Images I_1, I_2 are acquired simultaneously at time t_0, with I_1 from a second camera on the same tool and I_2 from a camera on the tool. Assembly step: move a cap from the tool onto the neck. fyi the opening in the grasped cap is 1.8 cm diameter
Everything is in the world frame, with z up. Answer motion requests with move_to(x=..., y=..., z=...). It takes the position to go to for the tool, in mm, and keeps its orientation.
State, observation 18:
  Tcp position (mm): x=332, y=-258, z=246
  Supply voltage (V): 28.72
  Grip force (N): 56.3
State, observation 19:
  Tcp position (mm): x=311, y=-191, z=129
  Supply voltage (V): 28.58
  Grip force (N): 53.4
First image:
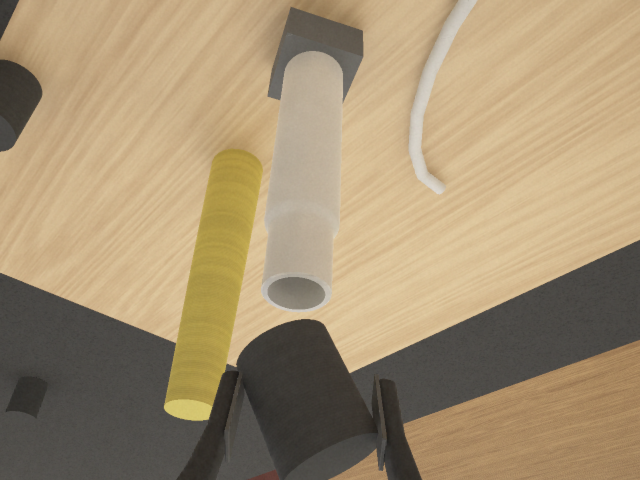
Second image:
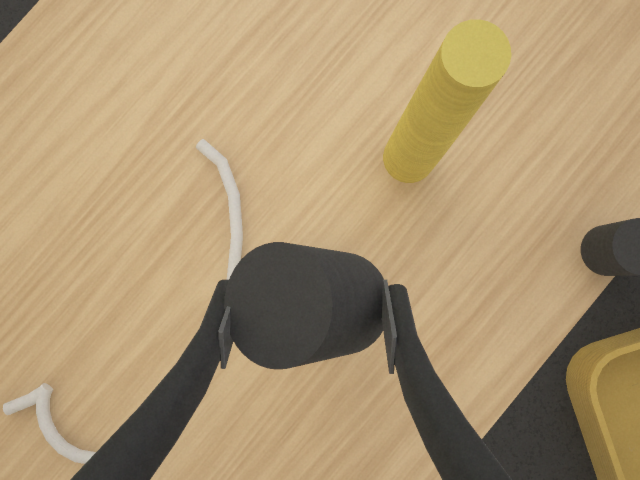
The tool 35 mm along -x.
move_to(x=276, y=-191, z=129)
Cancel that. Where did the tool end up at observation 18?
x=332, y=-258, z=246
